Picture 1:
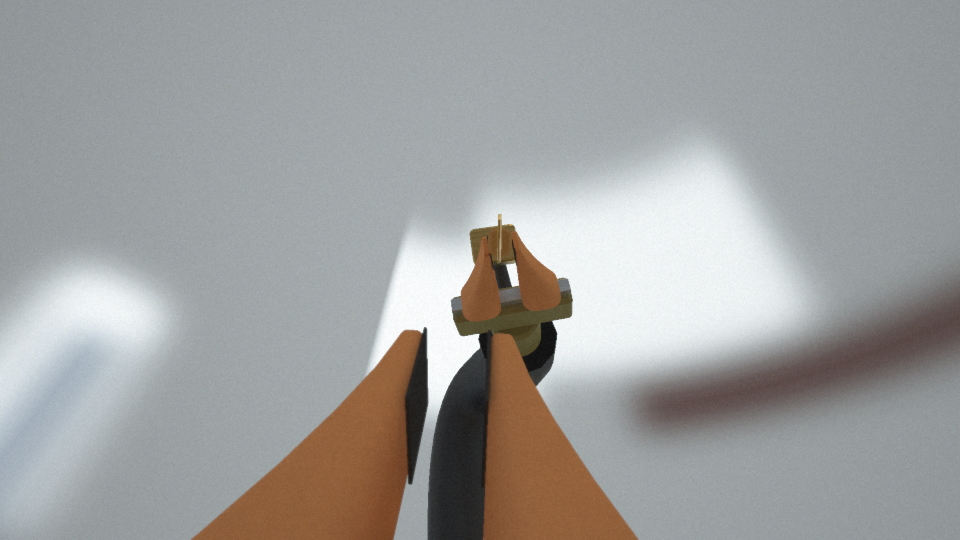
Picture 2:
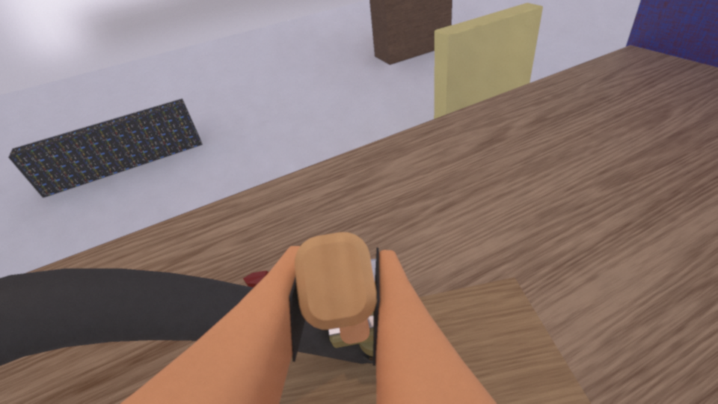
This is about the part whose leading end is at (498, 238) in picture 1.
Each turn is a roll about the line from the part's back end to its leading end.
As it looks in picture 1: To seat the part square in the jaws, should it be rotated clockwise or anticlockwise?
anticlockwise
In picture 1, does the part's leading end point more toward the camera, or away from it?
toward
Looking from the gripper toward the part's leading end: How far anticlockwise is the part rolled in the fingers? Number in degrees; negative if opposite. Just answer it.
11.8
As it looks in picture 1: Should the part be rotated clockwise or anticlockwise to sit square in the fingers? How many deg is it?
11.8 deg anticlockwise
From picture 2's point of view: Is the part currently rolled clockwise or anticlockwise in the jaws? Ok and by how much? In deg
11.8 deg anticlockwise
